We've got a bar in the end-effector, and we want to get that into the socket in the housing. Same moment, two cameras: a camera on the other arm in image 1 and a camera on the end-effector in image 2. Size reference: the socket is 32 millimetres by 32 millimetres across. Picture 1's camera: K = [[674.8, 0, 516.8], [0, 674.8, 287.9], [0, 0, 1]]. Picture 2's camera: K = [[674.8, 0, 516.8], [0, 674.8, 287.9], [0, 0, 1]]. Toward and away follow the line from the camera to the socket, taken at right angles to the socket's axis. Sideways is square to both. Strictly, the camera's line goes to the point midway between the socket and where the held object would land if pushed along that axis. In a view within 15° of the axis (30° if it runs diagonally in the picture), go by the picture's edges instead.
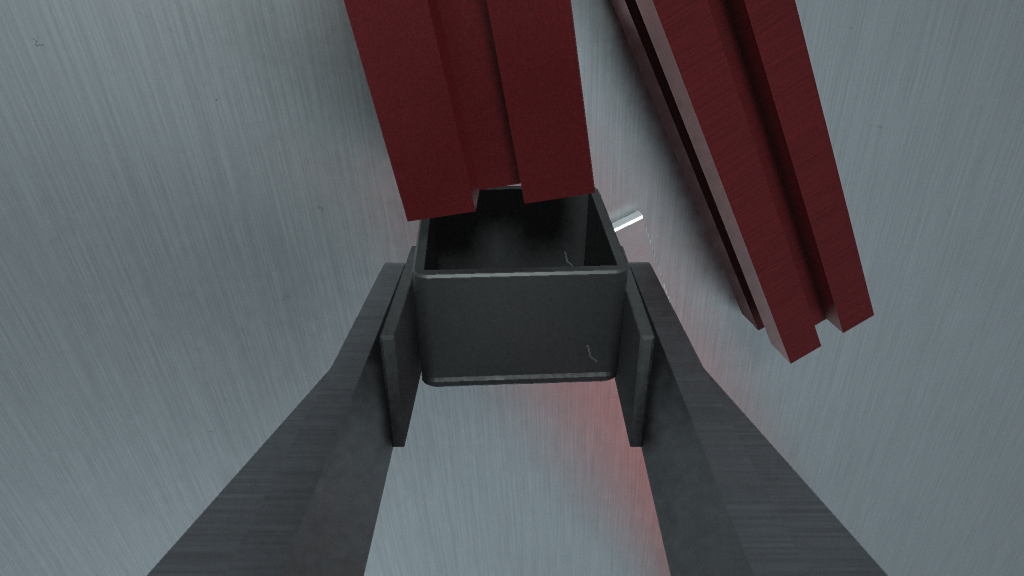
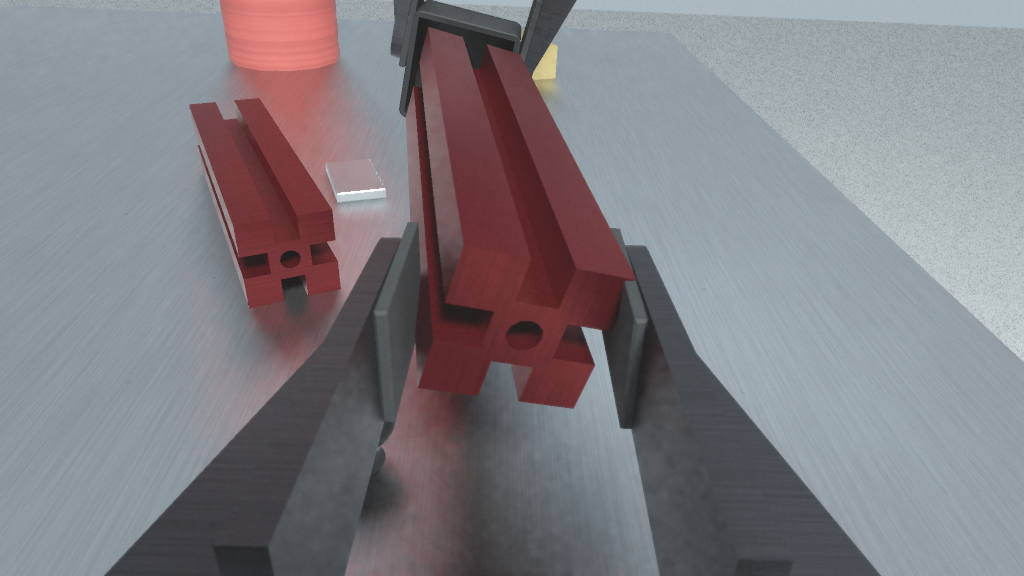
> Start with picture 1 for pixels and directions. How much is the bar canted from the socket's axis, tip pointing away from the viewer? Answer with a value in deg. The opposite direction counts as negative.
-1
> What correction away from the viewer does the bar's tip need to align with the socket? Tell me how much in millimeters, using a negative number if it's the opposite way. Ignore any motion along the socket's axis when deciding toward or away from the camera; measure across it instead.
0.5
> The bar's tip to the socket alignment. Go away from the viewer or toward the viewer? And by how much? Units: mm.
Away, 0.5 mm
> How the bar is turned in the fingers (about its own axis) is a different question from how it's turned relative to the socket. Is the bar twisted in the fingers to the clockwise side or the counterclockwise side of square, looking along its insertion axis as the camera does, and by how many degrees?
the clockwise side, 17 degrees
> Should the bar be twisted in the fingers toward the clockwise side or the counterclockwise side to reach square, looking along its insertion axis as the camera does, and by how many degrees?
the counterclockwise side, 17 degrees
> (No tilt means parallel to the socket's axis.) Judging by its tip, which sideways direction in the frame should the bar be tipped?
Left
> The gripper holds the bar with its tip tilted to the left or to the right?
The tip is tilted to the right.
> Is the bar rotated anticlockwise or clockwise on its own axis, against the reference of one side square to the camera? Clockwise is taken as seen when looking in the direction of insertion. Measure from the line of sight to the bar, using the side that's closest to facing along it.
Clockwise
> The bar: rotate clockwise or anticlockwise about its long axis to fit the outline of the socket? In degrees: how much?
Anticlockwise, 5°
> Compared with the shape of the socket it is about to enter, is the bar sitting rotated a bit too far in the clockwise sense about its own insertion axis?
Yes
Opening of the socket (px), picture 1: [515, 224]
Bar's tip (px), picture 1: [503, 171]
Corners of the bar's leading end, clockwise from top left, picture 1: [432, 155], [583, 130], [595, 192], [407, 221]
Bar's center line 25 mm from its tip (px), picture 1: [474, 23]
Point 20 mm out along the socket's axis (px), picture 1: [516, 117]
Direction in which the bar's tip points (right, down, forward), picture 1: [0.18, 0.84, 0.51]
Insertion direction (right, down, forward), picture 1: [-0.01, 0.85, 0.53]
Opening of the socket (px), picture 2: [458, 77]
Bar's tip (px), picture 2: [461, 86]
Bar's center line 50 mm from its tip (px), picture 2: [477, 148]
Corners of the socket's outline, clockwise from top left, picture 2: [418, 16], [515, 41], [493, 133], [404, 111]
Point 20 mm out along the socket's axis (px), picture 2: [452, 93]
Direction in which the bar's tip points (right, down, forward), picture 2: [-0.15, -0.57, 0.81]
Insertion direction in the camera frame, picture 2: [0.02, -0.52, 0.85]
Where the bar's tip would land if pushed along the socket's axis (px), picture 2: [464, 78]
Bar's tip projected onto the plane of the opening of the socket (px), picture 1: [504, 225]
